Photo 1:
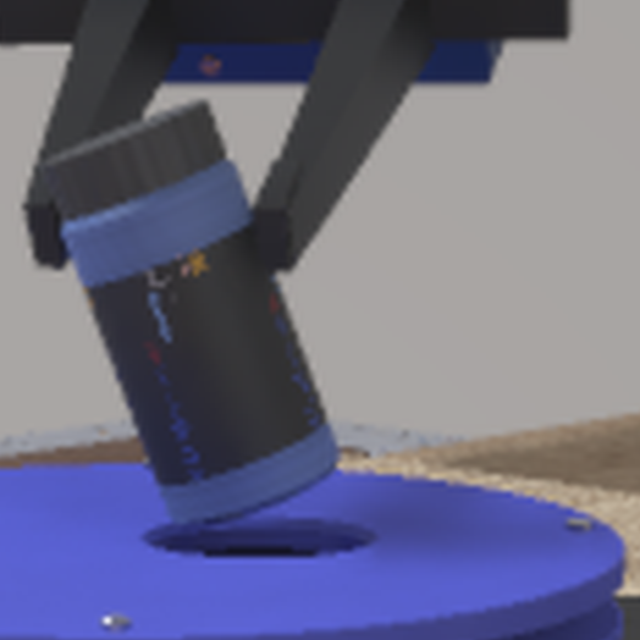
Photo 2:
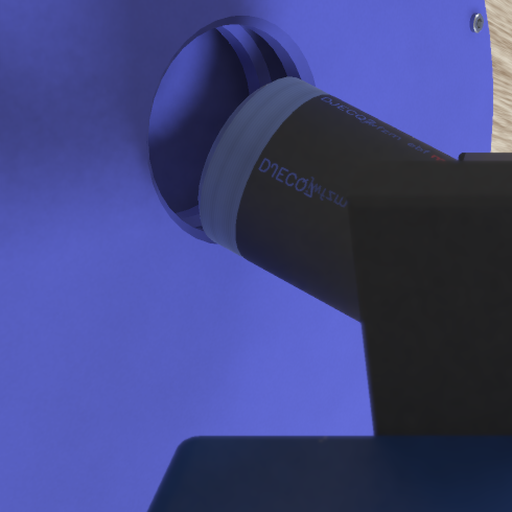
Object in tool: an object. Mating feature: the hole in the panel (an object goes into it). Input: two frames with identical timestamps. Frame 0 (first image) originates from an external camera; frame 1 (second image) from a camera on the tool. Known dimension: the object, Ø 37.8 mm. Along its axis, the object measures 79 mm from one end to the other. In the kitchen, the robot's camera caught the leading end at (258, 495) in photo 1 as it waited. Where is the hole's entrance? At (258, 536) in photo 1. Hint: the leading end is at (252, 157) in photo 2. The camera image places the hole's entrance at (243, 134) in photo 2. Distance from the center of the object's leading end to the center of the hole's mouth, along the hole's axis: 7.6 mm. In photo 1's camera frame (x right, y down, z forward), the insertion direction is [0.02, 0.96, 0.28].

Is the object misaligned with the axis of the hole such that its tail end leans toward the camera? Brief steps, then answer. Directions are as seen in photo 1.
If it were straight, the object would be seen about 81° from end-on
It's seen about 79° from end-on
Its tail end leans 81 - 79 = 2° toward the camera, so its leading end points away from the camera
Answer: Yes
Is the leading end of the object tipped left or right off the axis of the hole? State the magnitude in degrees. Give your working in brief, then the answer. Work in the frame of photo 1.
Leading end at (258, 495)
50 mm back along its center line: (174, 269)
If it were straight, that would be at (260, 252)
The difference has a component of 85.6 px left
At about 4.9 px/mm, that's 85.6 / 4.9 = 17.5 mm
Its tail end leans asin(17.5 / 50) = 20° that way, so its leading end points right
Answer: 20 degrees right
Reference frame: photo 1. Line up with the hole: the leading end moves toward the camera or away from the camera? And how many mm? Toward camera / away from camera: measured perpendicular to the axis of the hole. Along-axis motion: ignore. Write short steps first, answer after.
Photo 1: leading end at (258, 495), hole at (258, 536)
Photo 2: leading end at (252, 157), hole at (243, 134)
Let g be the gap along the axis, d the offset away from photo 1's camera, and s the offset to the right in photo 1
s ≈ -0.1 mm
In photo 1 it looks 8.5 mm out along the axis: 0.98 g + 0.18 d = 8.5
In photo 2 it looks 4.2 mm across the axis (down is positive): 0.73 d - 0.69 s = 4.2
Solving: g = 7.6 mm, d = 5.7 mm
Answer: 5.7 mm toward
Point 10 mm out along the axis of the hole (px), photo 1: (259, 488)
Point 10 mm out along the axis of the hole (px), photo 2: (278, 143)
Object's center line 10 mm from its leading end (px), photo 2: (293, 179)
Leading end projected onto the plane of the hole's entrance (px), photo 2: (225, 150)
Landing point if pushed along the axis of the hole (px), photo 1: (258, 532)
